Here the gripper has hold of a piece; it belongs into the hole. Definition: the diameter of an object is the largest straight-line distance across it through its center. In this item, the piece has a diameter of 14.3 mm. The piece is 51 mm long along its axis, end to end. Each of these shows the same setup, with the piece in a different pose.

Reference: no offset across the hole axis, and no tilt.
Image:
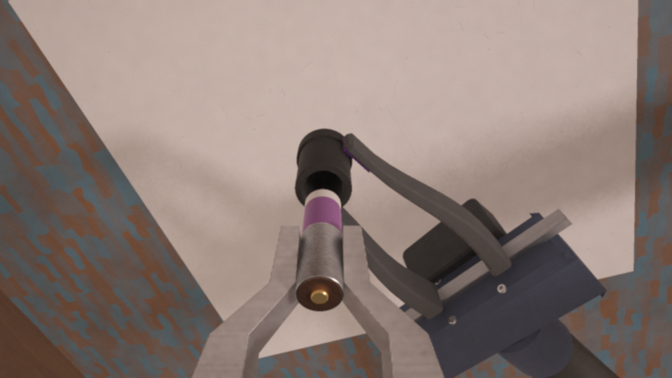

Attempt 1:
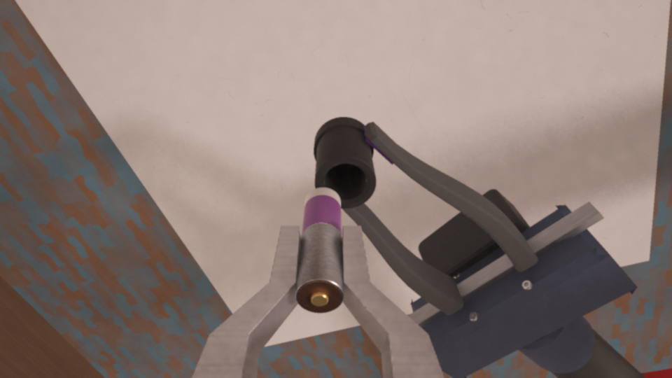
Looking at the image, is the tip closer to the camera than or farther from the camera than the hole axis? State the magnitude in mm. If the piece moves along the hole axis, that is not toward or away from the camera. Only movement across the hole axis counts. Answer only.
Farther, 6.7 mm
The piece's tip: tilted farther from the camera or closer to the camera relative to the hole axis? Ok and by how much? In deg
0.0 deg
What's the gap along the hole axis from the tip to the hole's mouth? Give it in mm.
2.7 mm

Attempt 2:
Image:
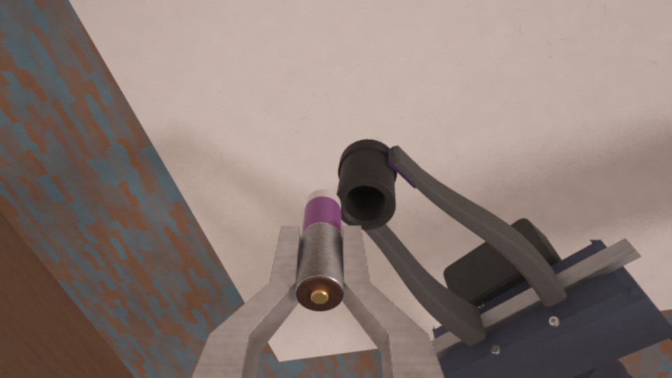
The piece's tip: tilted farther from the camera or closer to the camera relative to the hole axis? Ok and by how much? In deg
Farther, 0.8 deg
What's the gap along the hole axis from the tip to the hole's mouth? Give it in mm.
1.7 mm

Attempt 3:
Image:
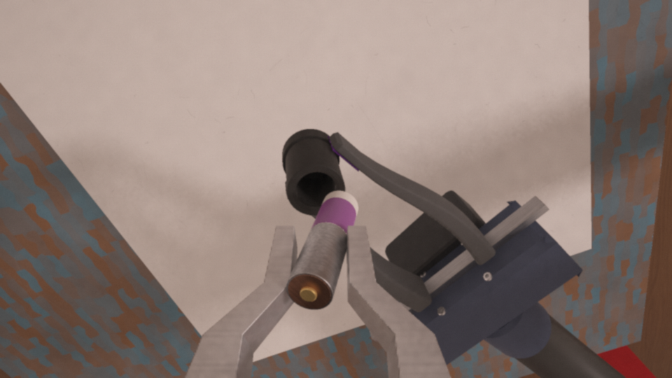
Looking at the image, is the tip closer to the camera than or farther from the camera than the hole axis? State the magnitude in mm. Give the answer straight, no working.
Farther, 3.3 mm
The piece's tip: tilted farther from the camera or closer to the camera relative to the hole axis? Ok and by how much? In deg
Farther, 4.9 deg
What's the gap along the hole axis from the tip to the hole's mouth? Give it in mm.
9.6 mm
